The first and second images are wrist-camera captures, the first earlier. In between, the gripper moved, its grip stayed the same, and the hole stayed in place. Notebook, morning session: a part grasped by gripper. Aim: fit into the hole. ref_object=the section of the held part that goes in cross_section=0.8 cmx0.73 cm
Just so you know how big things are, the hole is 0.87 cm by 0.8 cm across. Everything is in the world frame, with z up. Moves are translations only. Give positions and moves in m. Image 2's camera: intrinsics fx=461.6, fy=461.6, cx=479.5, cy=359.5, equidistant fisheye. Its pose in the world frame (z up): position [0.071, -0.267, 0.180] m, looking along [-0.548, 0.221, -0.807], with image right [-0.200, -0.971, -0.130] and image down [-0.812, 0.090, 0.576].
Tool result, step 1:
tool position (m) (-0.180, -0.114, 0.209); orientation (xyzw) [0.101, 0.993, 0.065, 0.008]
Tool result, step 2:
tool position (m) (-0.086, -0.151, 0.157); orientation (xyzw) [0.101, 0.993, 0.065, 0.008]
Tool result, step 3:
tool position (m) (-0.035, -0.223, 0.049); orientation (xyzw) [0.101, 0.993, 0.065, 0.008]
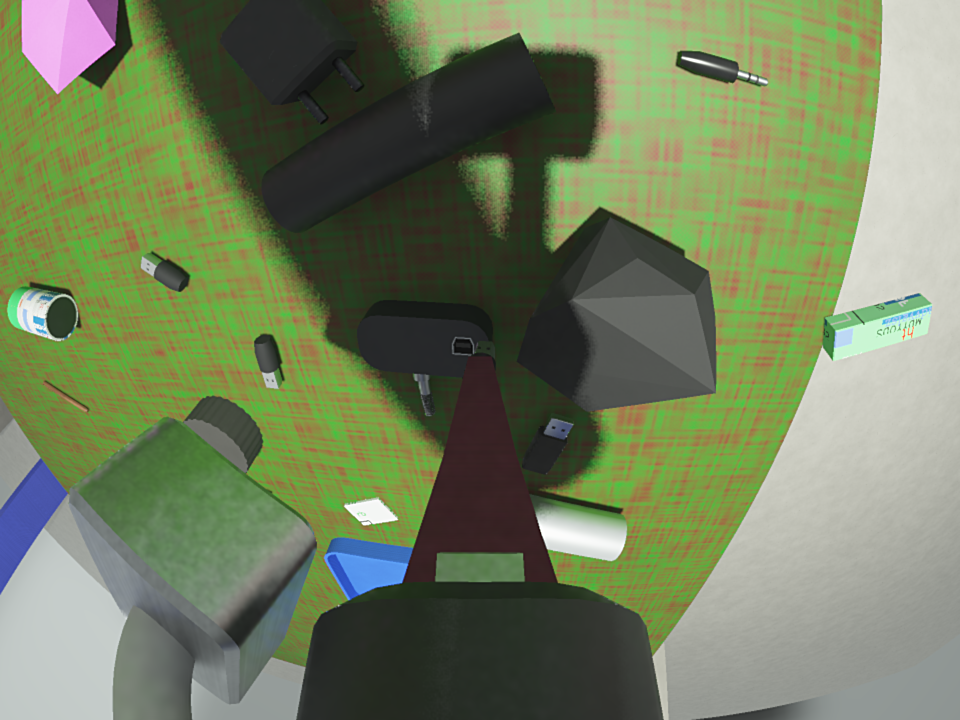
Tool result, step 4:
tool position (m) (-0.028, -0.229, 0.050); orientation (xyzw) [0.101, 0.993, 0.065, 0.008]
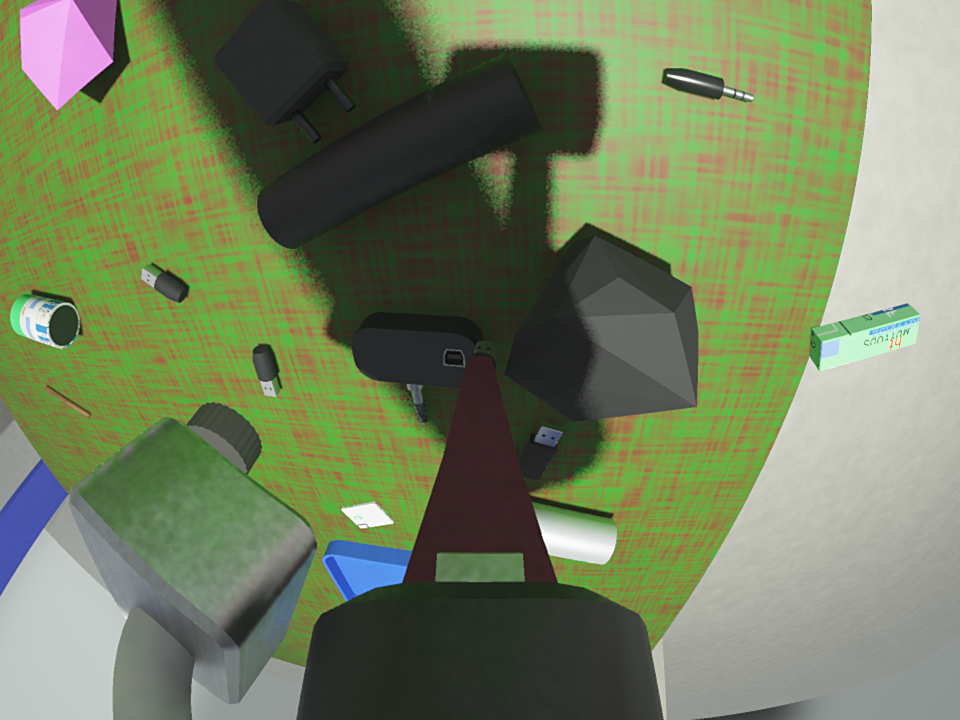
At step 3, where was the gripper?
(-0.035, -0.223, 0.049)
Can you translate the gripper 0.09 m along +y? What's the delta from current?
(0.000, 0.090, 0.000)
